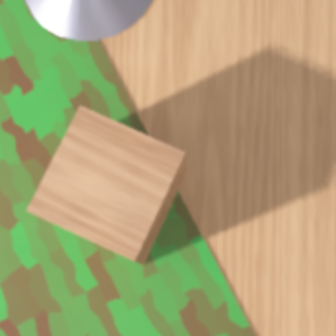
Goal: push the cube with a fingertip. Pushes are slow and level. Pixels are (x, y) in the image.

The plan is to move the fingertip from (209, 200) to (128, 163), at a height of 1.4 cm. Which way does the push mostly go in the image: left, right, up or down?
left

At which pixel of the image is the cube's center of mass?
(113, 189)

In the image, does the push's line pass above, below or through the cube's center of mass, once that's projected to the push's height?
Above it

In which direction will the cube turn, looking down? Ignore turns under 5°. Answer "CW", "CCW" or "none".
CCW
